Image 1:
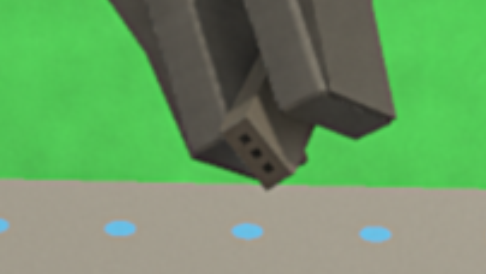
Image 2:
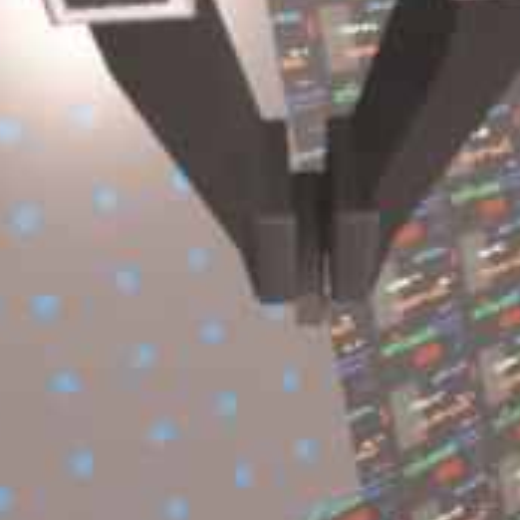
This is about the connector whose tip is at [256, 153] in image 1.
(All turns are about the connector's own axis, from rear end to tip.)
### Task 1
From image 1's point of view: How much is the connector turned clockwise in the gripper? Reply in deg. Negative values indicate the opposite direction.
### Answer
-8

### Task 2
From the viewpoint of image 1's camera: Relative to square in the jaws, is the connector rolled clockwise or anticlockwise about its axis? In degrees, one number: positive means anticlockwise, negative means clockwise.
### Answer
8

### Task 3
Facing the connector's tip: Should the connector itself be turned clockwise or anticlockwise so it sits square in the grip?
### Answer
Clockwise
